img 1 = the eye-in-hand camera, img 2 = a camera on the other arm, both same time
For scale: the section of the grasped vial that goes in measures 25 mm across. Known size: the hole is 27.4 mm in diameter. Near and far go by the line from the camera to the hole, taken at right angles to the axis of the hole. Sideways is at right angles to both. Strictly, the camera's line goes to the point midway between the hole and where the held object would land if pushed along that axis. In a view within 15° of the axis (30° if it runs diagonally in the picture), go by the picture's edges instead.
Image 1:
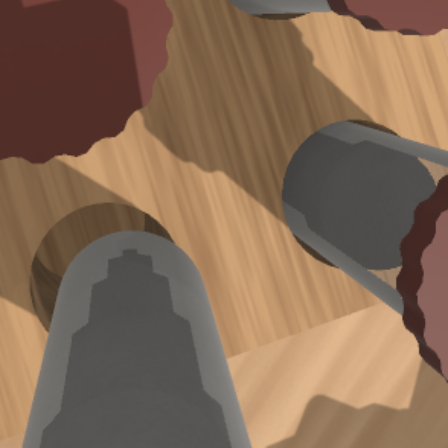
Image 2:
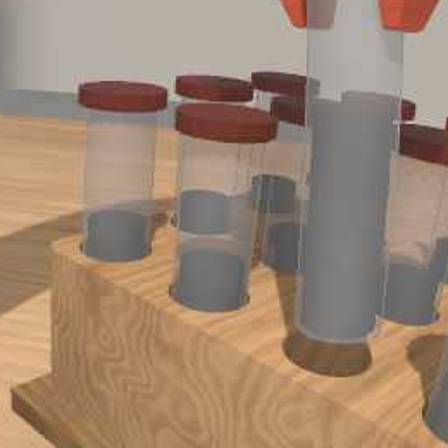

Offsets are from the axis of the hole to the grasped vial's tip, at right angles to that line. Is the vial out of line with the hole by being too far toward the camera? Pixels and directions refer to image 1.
No
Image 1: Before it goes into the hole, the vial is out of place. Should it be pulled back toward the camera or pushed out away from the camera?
Pulled back
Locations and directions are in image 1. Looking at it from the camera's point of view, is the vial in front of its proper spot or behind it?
behind
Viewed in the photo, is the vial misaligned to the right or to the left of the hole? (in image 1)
Right
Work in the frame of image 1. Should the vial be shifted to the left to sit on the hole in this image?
Yes
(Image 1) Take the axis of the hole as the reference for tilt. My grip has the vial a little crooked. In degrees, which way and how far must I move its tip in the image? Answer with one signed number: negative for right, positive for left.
6.7°
